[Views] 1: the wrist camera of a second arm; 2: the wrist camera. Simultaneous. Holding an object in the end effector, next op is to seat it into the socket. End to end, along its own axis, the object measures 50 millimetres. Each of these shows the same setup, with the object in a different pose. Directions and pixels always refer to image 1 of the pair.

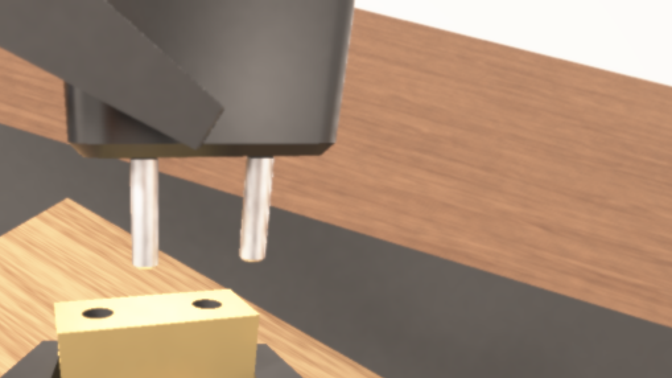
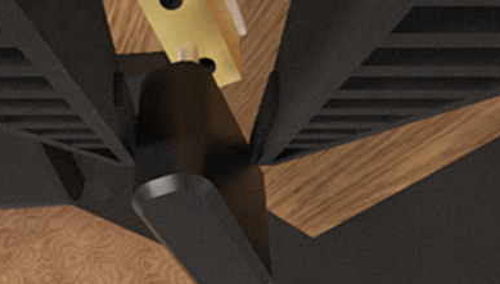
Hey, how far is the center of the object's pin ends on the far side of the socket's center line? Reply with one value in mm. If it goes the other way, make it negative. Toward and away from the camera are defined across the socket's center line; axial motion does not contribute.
3

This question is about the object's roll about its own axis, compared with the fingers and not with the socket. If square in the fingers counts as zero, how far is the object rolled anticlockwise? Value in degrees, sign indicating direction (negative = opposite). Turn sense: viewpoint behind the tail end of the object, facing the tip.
24.4

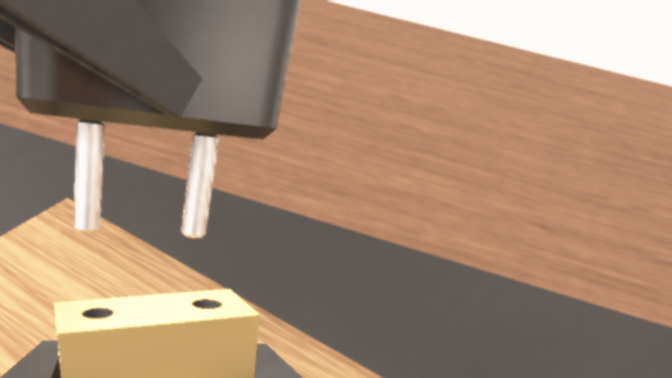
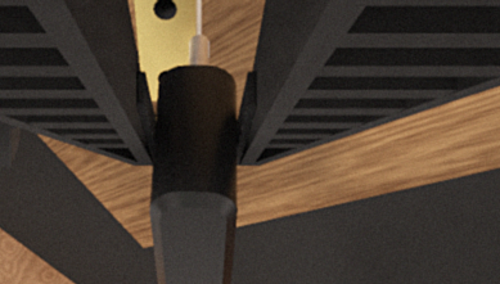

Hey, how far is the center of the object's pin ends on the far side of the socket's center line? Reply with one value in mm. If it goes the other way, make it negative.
8

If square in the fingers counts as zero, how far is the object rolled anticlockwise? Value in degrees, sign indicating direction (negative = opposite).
0.1

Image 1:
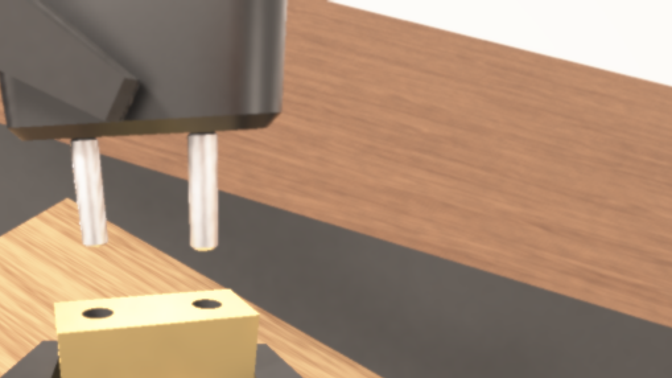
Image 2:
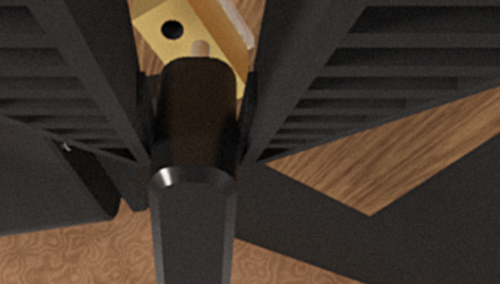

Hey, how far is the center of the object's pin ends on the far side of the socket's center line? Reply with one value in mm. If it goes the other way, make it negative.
2

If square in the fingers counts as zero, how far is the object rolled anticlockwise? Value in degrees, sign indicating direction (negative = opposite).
0.0
